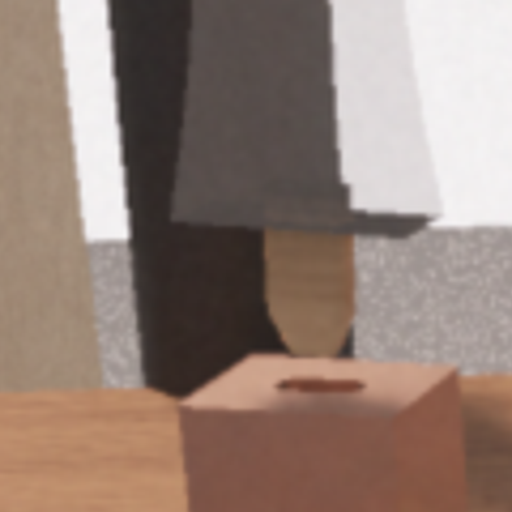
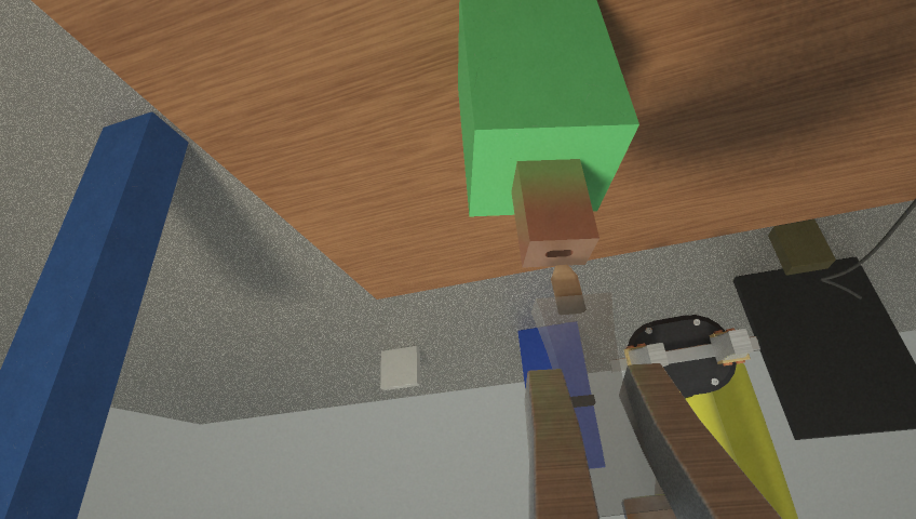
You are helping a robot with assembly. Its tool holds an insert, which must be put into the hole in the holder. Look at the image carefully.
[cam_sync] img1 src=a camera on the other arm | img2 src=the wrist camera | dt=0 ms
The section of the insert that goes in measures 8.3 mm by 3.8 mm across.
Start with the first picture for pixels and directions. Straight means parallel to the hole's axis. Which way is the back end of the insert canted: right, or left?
It's canted right.
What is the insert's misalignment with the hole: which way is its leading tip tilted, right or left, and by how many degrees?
Left, 2 degrees
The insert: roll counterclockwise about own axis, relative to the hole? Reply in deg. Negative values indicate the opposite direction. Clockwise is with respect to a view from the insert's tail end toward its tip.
0
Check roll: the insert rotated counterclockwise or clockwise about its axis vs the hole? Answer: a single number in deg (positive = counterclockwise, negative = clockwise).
0
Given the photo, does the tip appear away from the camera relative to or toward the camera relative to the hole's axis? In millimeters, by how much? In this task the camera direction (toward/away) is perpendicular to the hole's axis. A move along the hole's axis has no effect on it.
Toward, 1.9 mm
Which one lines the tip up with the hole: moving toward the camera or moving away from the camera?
Away
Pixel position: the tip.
x=314, y=353
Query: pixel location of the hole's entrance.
x=320, y=385
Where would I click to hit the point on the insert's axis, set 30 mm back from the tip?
x=299, y=19
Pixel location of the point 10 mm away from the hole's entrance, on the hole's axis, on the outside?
x=310, y=279
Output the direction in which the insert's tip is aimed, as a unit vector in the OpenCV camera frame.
[0.00, 0.92, 0.38]
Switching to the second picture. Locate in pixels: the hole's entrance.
x=559, y=253
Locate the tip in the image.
x=561, y=266
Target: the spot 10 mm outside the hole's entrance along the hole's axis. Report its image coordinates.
x=564, y=282
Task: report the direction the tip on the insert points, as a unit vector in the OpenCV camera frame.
[-0.10, -0.86, 0.50]
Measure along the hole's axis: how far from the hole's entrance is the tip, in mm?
3.6 mm
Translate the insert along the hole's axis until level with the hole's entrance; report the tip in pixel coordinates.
x=559, y=256
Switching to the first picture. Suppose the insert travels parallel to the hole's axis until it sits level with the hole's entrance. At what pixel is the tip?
x=317, y=391
